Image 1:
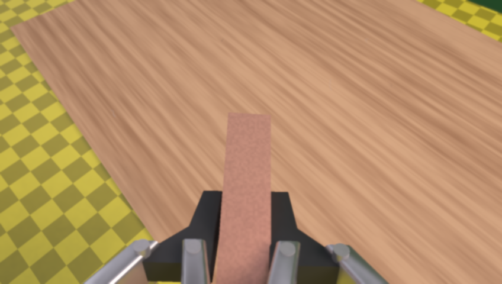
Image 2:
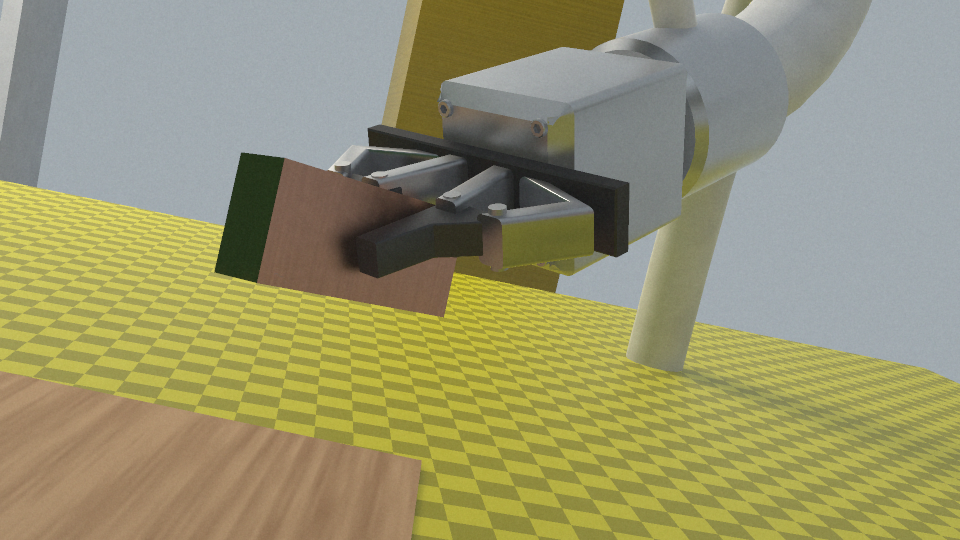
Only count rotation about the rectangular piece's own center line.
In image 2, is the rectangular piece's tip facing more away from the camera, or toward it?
Toward
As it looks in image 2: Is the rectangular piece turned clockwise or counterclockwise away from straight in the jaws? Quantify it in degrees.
5.8 degrees counterclockwise
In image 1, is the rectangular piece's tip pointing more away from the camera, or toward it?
Away
